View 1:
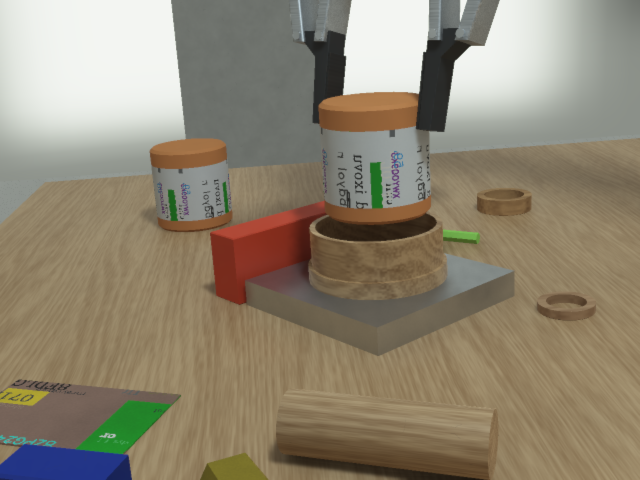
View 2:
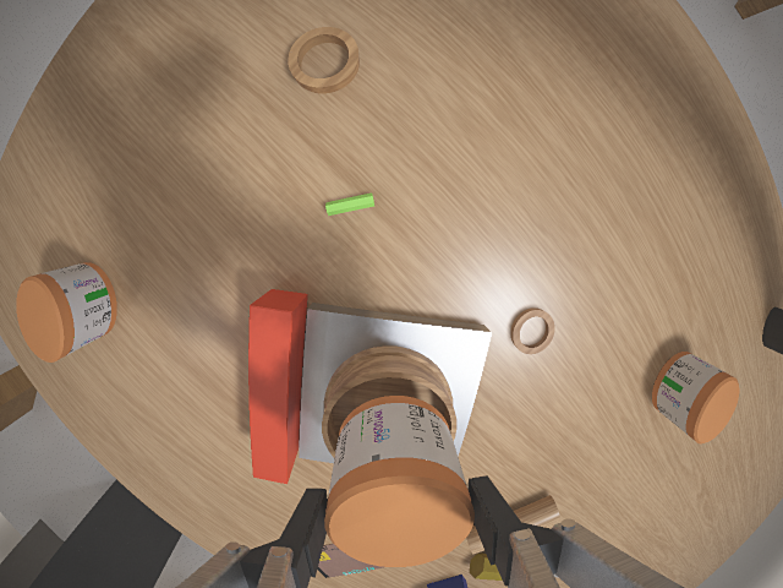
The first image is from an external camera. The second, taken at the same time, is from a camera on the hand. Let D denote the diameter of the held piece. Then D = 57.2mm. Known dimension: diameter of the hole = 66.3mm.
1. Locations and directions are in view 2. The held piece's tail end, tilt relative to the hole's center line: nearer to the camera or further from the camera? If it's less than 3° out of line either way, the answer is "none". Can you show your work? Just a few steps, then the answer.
Leading end at [394, 440]
50 mm back along its center line: [399, 512]
If it were straight, that would be at [399, 512]
The difference has a component of 0.0 px nearer to the camera
At about 1.57 px/mm, that's 0.0 / 1.57 = 0.0 mm
Its tail end leans asin(0.0 / 50) = 0° that way
Answer: none
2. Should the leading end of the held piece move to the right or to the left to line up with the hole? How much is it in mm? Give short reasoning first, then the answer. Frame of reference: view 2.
Leading end at [394, 440], hole at [389, 432]
Gap along the axis ≈ 7.5 mm
Pushed straight in, it lands at [393, 432]
Its miss has a component of 4.2 px to the right
Scale that way ≈ 1.89 px/mm
Offset = 4.2 / 1.89 = 2.2 mm
Answer: left, 2.2 mm
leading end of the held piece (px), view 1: [377, 211]
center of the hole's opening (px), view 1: [375, 223]
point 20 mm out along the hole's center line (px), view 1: [374, 188]
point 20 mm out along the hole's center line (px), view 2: [390, 455]
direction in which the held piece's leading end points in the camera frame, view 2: [-0.01, -0.21, 0.98]
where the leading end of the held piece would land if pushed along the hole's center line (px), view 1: [378, 224]
